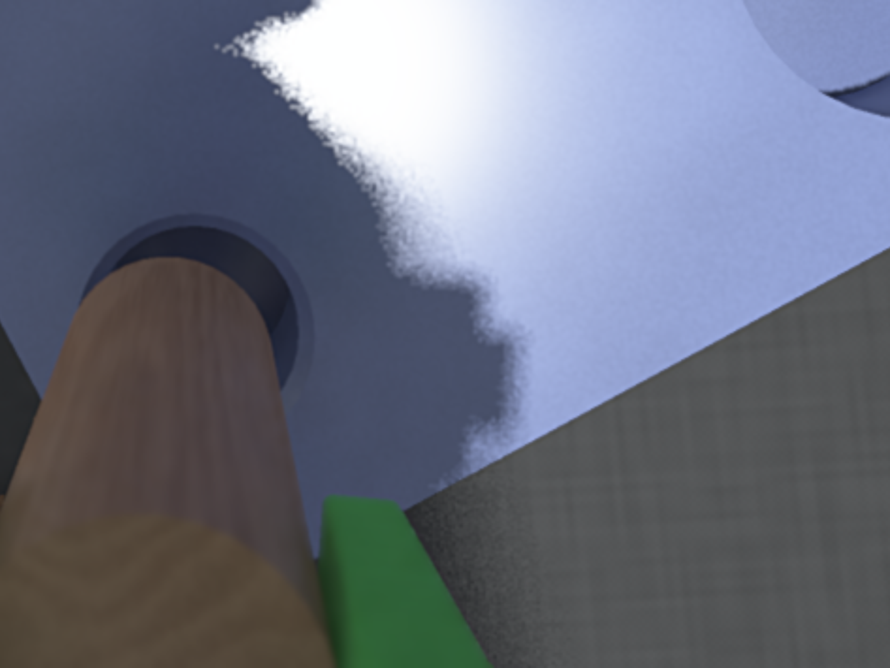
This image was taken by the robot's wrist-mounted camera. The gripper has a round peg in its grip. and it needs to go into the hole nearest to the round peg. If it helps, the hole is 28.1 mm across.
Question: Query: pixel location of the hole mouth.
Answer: x=194, y=334
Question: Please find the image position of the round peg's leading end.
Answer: x=167, y=362
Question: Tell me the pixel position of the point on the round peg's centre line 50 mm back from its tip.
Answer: x=152, y=558
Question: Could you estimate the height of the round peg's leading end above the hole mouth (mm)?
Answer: 10.7 mm
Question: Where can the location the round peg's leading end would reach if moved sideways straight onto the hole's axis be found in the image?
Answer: x=191, y=358
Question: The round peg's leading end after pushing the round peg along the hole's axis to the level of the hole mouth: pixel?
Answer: x=172, y=338
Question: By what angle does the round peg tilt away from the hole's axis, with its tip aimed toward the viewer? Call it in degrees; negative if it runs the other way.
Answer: 1
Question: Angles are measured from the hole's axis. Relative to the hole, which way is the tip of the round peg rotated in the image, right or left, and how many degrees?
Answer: Left, 2 degrees
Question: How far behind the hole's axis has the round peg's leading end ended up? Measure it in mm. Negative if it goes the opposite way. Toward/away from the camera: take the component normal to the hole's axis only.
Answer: 1.1
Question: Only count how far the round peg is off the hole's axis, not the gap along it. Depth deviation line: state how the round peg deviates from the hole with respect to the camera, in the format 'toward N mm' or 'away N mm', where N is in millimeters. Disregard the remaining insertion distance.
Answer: away 1.1 mm
